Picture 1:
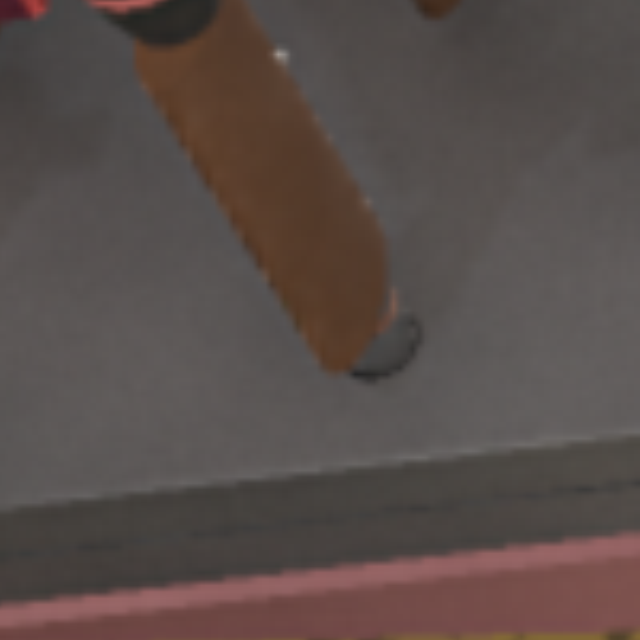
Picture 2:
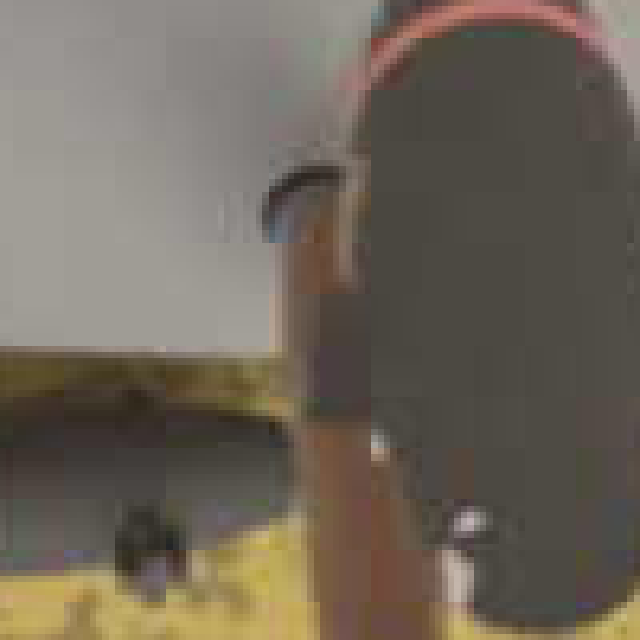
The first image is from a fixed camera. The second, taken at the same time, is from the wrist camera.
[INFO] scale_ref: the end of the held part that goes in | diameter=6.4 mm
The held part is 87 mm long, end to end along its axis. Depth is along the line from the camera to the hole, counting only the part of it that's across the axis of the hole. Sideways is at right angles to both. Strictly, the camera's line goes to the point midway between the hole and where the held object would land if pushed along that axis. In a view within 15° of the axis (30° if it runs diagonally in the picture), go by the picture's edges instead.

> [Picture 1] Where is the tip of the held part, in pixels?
(381, 344)

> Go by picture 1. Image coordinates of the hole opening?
(380, 344)

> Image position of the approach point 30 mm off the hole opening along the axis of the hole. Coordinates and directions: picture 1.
(249, 153)

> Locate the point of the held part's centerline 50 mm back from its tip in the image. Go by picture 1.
(180, 18)

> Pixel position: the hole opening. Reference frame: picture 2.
(318, 213)

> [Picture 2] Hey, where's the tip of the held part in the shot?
(322, 219)

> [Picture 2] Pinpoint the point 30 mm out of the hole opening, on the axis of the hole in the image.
(341, 531)

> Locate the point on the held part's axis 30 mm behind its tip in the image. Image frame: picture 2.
(367, 541)

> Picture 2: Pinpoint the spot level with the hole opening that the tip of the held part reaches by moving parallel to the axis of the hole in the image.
(322, 216)

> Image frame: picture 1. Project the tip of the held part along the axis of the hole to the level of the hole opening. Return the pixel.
(382, 346)

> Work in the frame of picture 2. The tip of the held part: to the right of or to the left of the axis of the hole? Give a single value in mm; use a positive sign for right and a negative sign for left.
0.2

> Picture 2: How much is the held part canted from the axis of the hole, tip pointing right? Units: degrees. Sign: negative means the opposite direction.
-2.2

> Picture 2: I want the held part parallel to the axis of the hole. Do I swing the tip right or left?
right
